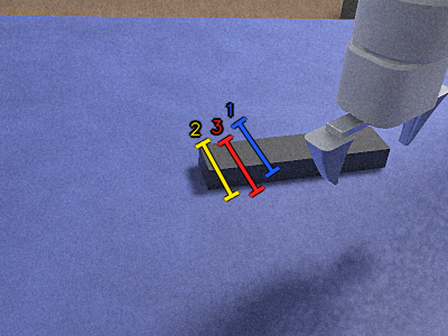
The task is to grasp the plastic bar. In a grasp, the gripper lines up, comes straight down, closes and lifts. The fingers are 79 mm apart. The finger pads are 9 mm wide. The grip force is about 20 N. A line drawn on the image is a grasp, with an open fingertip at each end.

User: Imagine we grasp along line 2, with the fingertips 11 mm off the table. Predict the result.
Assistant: It's held firmly, and lifts cleanly.
